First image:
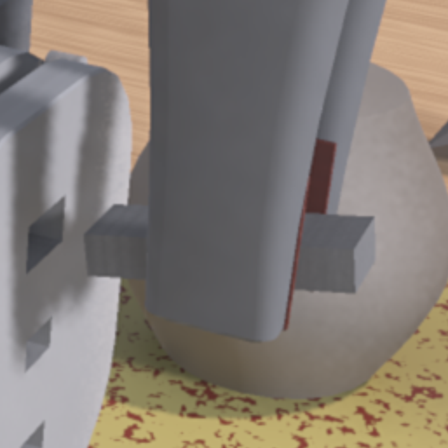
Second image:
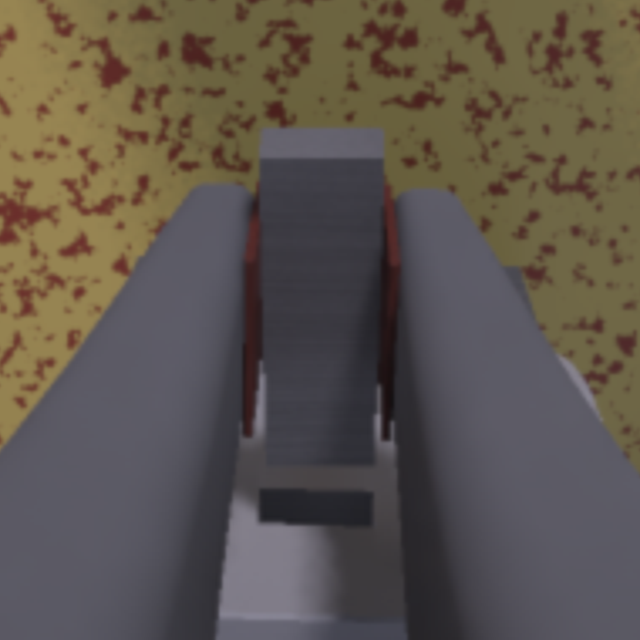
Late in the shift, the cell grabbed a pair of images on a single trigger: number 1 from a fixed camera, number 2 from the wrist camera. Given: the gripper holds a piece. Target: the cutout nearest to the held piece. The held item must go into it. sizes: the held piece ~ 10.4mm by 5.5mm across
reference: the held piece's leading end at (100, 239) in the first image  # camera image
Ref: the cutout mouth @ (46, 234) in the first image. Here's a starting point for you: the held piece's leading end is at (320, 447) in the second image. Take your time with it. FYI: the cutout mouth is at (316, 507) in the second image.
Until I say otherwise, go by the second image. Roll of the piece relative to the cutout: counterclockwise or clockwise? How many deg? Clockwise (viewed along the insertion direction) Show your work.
Across its tip, its midline runs from (266, 447) to (374, 448)
Matched to the cutout, that would run from (266, 447) to (374, 448)
So it's rolled about 0°
Final answer: 0°
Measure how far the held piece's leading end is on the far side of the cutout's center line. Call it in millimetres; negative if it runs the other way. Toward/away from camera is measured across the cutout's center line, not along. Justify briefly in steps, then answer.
The second image: tip at (320, 447), cutout at (316, 507)
The first image: tip at (100, 239), cutout at (46, 234)
Let g be the gap along the axis, d the offset away from the second image's camera, and s the offset to the right in the second image
s ≈ 0.2 mm
In the second image it looks 5.7 mm out along the axis: 0.85 g + 0.53 d = 5.7
In the first image it looks -1.0 mm across the axis (down is positive): 0.89 d + 0.45 s = -1.0
Solving: g = 7.5 mm, d = -1.2 mm
Final answer: -1.2
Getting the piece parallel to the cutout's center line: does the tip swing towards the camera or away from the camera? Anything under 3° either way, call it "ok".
towards
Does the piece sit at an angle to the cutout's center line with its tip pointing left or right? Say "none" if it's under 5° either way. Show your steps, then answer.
Tip at (320, 447)
30 mm back along its center line: (321, 176)
If it were straight, that would be at (328, 152)
The difference has a component of 6.3 px left
At about 11.44 px/mm, that's 6.3 / 11.44 = 0.6 mm
Its tail end leans asin(0.6 / 30) = 1° that way, so its tip points right
Final answer: none
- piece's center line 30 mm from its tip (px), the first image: (337, 253)
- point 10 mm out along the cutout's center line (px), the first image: (119, 252)
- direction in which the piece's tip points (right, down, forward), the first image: [-0.92, -0.07, 0.39]
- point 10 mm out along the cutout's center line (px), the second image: (318, 418)
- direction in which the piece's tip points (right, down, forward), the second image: [0.00, 0.85, 0.53]
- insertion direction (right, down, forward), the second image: [-0.02, 0.93, 0.37]
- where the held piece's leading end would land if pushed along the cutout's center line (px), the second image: (318, 513)
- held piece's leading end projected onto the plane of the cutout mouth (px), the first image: (45, 226)
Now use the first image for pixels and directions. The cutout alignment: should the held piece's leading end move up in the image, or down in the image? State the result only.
down
